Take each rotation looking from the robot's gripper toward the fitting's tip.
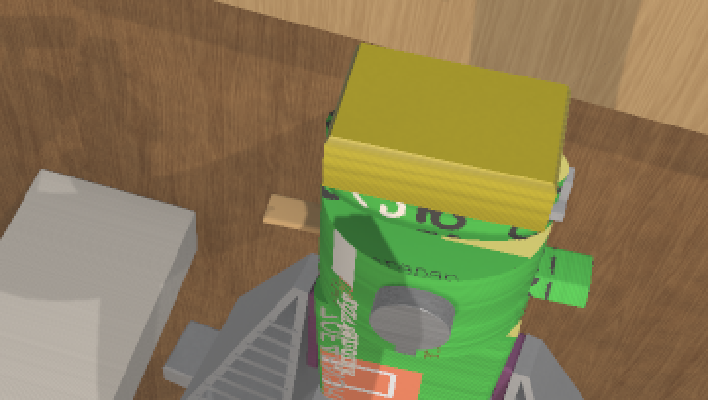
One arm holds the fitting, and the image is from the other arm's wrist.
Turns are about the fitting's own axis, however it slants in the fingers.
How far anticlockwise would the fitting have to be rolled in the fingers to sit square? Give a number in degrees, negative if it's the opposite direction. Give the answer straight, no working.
10
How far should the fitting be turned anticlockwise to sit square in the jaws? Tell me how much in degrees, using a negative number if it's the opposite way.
10
